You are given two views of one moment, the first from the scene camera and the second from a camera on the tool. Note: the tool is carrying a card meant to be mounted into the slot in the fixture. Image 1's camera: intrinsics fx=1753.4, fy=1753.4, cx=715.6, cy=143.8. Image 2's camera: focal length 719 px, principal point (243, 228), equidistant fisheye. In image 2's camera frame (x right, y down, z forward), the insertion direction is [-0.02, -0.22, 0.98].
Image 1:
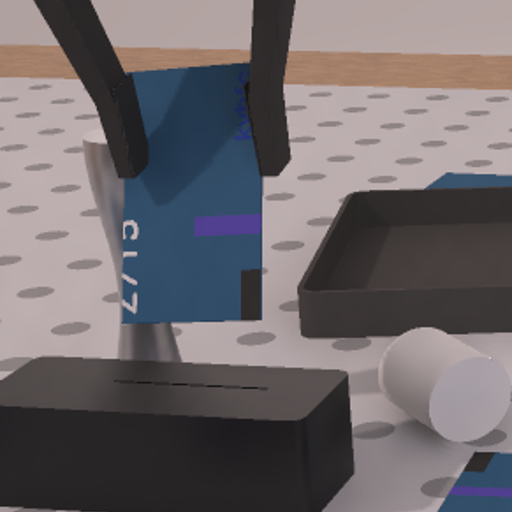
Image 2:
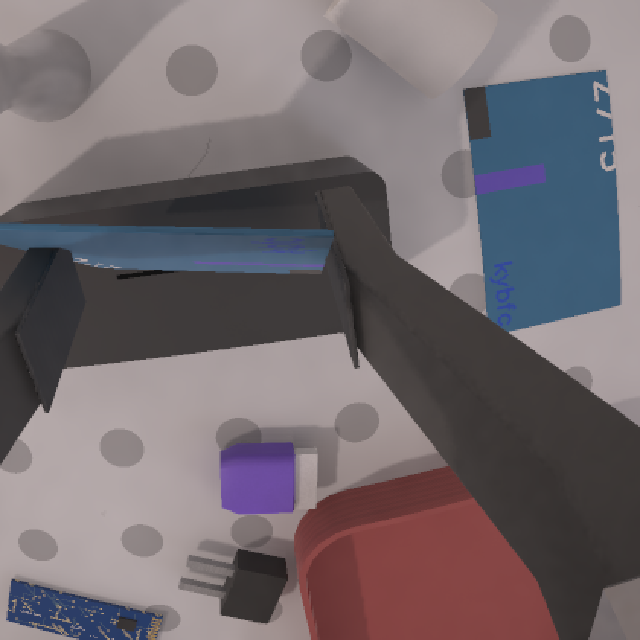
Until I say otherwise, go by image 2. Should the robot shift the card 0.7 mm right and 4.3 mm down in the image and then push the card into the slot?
Not yet. Tilt the card's back end 6° right and 19° down in the image, pivoting on its tip. Twist it 9° counterclockwise, as seen from its back end. Then make that move, and push it straight in.
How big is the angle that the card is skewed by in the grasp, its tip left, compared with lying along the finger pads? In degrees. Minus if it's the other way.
-1
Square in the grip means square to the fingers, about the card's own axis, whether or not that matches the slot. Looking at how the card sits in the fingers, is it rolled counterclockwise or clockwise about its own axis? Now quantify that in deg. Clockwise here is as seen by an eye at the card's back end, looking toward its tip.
Clockwise, 11°
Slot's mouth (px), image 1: (190, 385)
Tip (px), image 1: (190, 322)
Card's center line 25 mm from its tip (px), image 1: (191, 247)
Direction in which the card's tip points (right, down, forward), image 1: [0.02, 0.99, -0.11]
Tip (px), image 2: (209, 269)
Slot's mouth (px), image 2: (214, 264)
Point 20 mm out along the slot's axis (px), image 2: (212, 285)
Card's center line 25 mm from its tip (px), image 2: (193, 262)
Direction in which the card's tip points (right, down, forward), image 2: [0.09, 0.12, 0.99]
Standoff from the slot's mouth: 20.5 mm
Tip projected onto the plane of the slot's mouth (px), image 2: (211, 249)
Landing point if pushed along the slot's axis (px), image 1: (196, 380)
